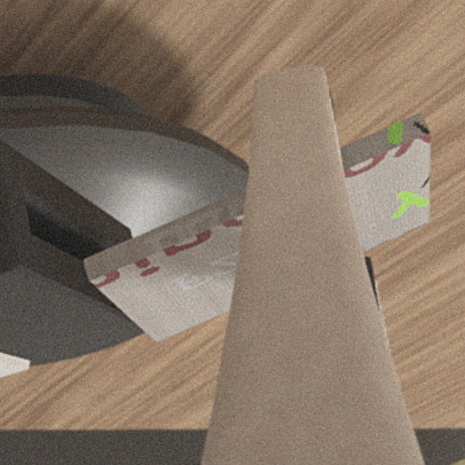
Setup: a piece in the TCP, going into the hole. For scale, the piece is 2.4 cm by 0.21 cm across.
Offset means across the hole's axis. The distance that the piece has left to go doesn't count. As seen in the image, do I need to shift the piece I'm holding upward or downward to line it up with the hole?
upward
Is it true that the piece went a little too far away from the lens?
No
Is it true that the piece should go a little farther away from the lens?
Yes
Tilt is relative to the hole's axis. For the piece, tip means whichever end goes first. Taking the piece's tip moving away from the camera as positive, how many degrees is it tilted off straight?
-8°
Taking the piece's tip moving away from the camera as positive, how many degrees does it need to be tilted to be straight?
8°
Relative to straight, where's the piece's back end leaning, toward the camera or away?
It's leaning away from the camera.
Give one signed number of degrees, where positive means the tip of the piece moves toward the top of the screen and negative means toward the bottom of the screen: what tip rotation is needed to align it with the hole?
6
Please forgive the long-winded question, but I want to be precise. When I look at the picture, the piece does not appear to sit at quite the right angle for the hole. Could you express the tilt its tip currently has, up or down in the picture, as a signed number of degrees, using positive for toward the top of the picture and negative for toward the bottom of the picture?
-6°
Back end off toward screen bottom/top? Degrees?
Toward screen top, 6°
